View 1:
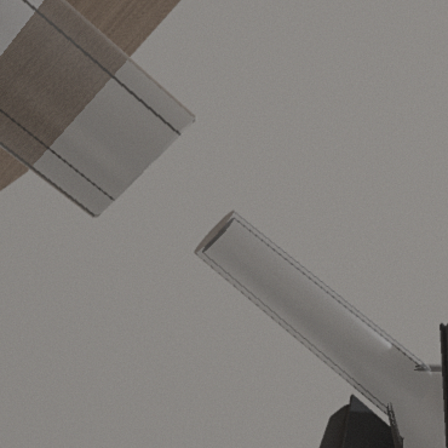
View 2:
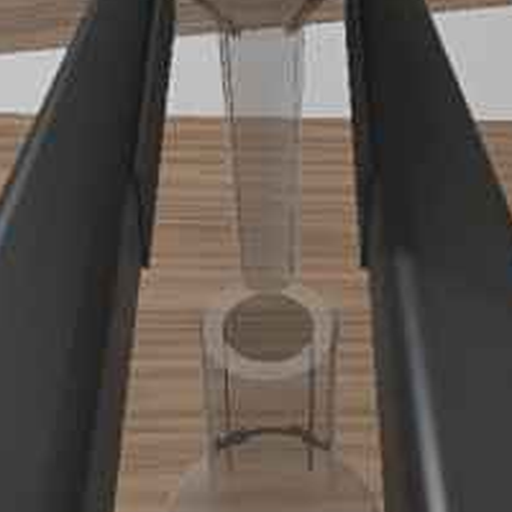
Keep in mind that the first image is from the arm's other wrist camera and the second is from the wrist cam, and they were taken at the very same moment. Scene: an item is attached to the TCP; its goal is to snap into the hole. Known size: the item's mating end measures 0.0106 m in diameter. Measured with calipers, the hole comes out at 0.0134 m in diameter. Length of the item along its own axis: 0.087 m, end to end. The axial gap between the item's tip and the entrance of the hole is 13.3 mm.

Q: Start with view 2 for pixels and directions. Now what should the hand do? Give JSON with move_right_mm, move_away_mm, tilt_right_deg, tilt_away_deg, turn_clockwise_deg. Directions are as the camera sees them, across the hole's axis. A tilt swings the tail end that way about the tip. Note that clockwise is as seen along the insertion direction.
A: {"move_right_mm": 0.0, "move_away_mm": 2.2, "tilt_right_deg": 0, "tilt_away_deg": 0, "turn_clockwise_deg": 0}
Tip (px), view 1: (214,231)
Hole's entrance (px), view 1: (148,167)
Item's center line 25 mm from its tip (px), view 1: (333,329)
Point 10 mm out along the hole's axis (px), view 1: (201,210)
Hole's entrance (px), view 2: (268,326)
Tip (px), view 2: (267,272)
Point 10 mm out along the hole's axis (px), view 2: (267,277)
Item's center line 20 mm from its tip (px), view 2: (264,162)
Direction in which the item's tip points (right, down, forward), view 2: [0.01, 0.83, 0.55]
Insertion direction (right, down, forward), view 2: [0.01, 0.84, 0.54]
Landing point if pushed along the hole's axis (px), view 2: (268,338)
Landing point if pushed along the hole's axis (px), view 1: (142,172)
